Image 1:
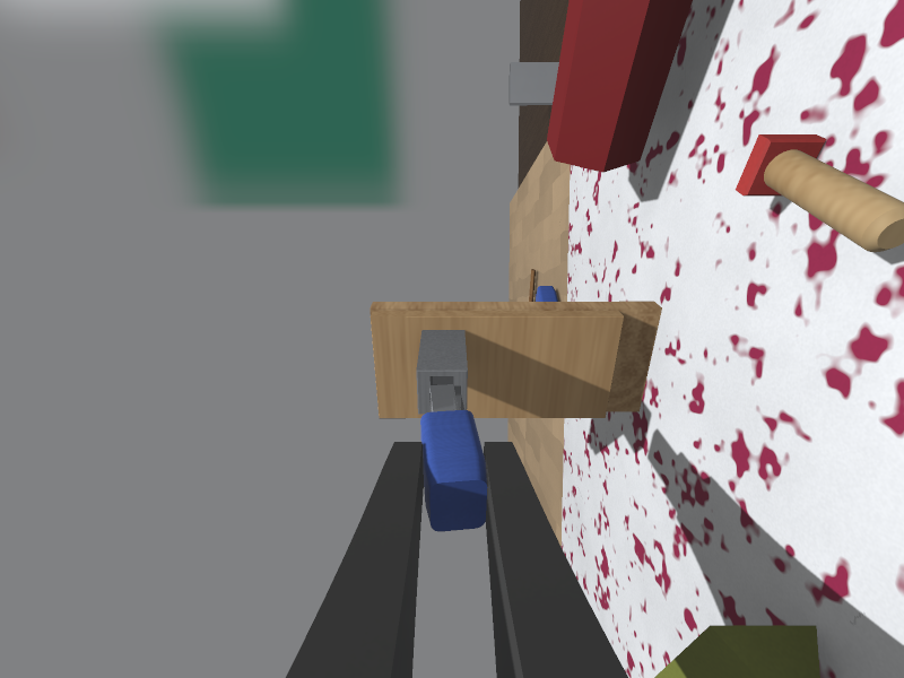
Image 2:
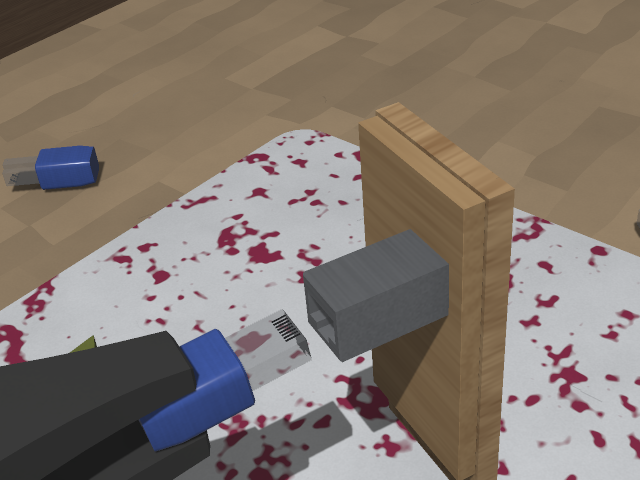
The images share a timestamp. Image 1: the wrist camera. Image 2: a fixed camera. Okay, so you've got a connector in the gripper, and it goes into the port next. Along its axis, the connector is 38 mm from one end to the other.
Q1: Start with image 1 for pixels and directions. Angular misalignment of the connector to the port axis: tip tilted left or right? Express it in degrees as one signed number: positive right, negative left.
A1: -6

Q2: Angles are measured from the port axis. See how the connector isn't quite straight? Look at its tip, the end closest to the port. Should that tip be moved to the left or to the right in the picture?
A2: Right

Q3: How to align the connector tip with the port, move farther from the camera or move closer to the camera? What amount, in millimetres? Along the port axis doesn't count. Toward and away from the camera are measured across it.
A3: 1.8 mm farther

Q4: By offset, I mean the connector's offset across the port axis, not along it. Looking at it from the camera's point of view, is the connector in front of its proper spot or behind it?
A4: front
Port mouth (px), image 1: (442, 393)
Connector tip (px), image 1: (441, 401)
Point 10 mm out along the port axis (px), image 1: (441, 412)
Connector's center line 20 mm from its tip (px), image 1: (449, 447)
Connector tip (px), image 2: (297, 333)
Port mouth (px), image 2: (321, 317)
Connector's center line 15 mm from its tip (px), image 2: (236, 365)
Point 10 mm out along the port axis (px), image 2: (281, 334)
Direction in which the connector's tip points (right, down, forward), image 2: [0.87, -0.42, 0.27]
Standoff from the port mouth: 6.9 mm
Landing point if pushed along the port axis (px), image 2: (325, 322)
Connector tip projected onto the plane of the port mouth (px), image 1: (442, 388)
